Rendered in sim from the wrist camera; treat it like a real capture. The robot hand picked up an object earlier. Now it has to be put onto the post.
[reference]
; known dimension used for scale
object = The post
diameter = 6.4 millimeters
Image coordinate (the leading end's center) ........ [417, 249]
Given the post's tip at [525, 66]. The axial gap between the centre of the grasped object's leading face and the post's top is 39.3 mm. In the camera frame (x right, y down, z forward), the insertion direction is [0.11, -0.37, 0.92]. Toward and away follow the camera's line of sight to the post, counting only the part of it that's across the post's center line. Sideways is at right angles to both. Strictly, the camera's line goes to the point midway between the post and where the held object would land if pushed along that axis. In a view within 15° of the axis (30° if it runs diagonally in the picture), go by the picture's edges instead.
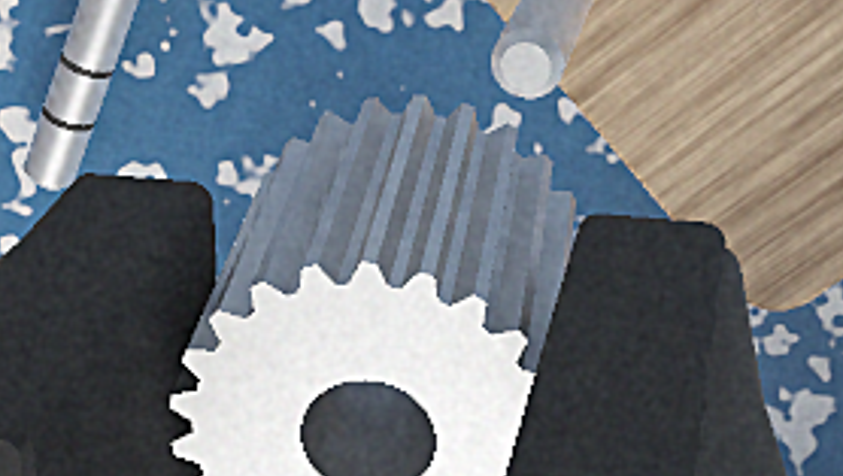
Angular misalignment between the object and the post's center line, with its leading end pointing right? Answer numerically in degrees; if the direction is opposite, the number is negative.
-6
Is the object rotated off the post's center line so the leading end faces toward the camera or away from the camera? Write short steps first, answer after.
Leading end at [417, 249]
20 mm back along its center line: [376, 406]
If it were straight, that would be at [350, 383]
The difference has a component of 10.7 px away from the camera
At about 14.71 px/mm, that's 10.7 / 14.71 = 0.7 mm
Its tail end leans asin(0.7 / 20) = 2° that way, so its leading end points toward the camera
=> toward
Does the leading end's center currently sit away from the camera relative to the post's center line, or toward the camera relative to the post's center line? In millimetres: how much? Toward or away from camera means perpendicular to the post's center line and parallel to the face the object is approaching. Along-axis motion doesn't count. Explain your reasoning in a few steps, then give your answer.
Leading end at [417, 249], post at [525, 66]
Gap along the axis ≈ 39.3 mm
Pushed straight on, it lands at [507, 70]
Its miss has a component of 11.7 px away from the camera
Scale that way ≈ 10.84 px/mm
Offset = 11.7 / 10.84 = 1.1 mm
=> away, 1.1 mm
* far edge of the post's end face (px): [515, 88]
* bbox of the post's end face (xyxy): [500, 42, 550, 90]
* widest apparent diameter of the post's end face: 51 px
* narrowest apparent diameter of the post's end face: 47 px
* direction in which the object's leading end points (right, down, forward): [0.04, -0.45, 0.89]
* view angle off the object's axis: 29 degrees
